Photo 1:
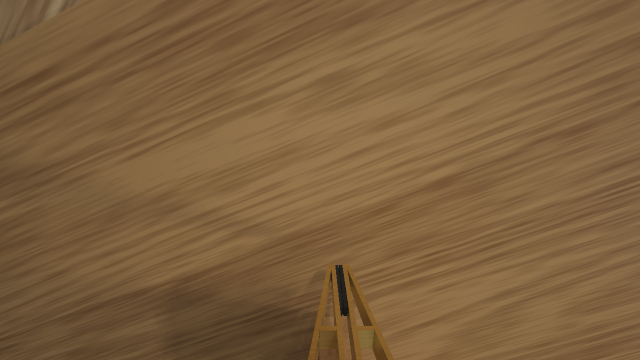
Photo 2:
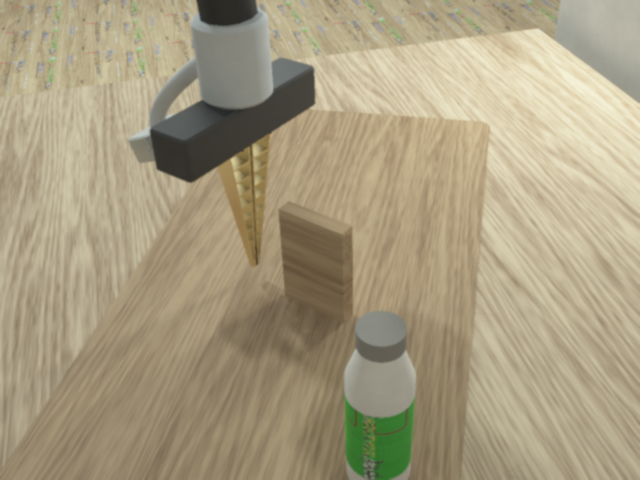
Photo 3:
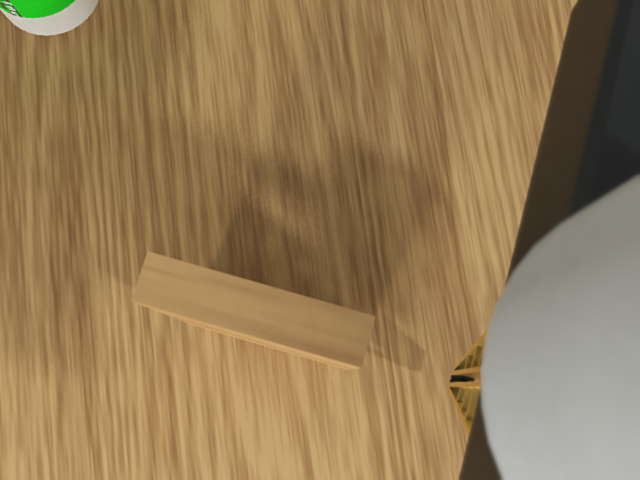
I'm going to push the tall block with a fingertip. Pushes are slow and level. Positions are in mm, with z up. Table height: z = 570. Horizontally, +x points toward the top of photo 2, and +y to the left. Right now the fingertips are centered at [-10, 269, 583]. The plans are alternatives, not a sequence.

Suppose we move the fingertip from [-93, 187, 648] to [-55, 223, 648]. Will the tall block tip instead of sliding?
Yes.

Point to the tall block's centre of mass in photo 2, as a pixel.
[316, 262]

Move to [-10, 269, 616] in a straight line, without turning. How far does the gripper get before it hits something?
All the way
